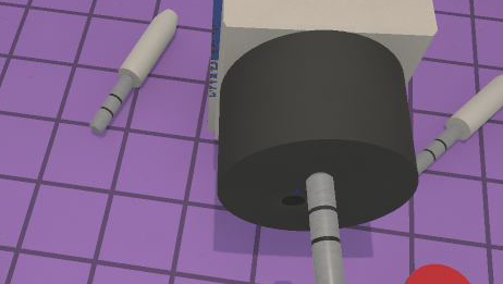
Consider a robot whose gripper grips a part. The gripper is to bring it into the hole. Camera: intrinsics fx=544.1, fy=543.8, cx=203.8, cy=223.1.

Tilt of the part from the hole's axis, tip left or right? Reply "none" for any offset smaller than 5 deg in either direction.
none

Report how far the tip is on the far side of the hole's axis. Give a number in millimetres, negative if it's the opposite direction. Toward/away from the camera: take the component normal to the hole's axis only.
-34.8

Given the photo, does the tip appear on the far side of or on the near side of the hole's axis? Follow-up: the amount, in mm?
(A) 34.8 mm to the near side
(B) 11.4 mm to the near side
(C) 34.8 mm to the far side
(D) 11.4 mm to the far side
A
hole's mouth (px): (293, 200)
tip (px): (319, 176)
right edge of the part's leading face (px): (328, 176)
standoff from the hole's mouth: 11.3 mm
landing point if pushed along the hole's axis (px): (316, 136)
